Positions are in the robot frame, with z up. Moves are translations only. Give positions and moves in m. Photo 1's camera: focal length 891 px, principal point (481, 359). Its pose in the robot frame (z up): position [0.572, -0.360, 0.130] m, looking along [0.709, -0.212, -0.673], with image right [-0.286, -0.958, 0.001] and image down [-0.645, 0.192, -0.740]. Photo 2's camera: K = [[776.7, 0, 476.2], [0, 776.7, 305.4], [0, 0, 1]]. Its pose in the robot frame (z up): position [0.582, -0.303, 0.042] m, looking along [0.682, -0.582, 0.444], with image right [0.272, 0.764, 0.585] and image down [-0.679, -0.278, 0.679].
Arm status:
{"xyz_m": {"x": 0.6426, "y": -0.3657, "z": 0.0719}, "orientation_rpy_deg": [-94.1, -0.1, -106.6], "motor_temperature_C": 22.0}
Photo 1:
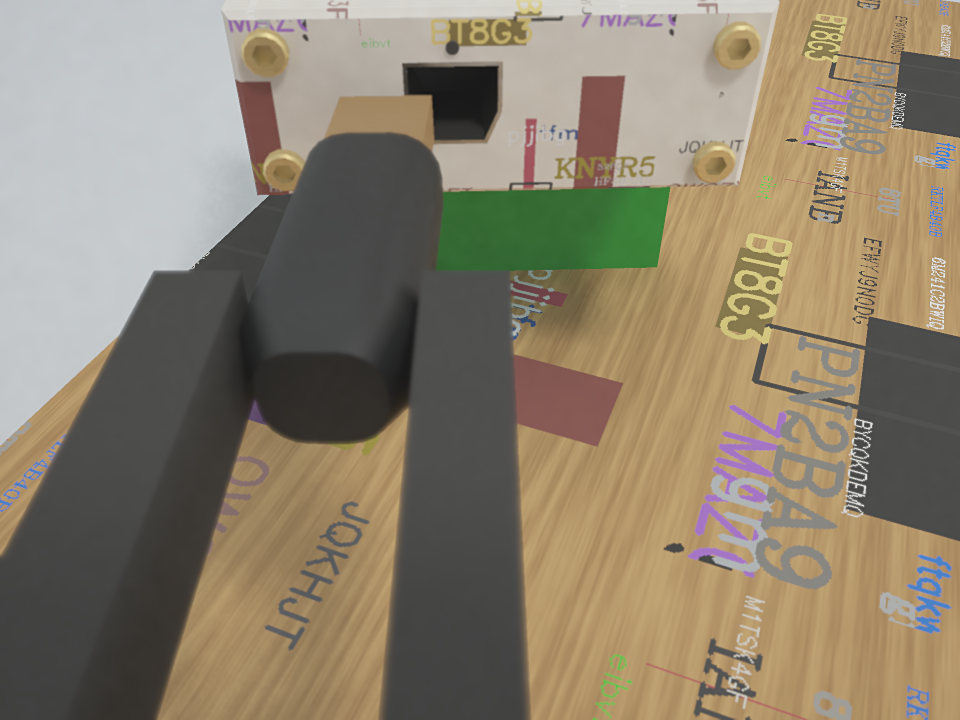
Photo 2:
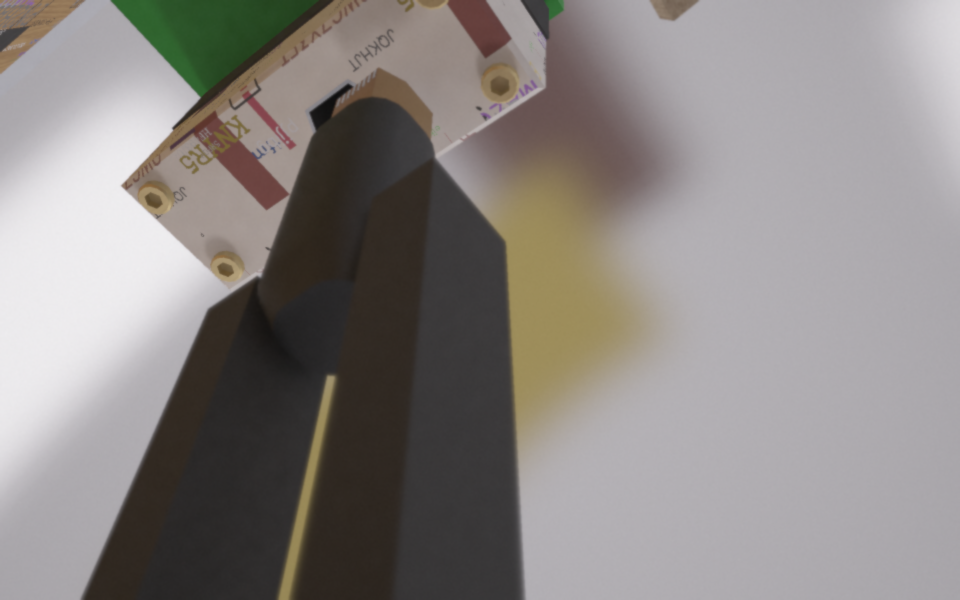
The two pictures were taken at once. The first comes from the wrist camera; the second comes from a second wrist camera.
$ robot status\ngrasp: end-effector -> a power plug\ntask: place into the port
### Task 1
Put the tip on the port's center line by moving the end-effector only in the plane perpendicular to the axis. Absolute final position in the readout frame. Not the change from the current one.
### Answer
{"x": 0.6403, "y": -0.3748, "z": 0.0725}
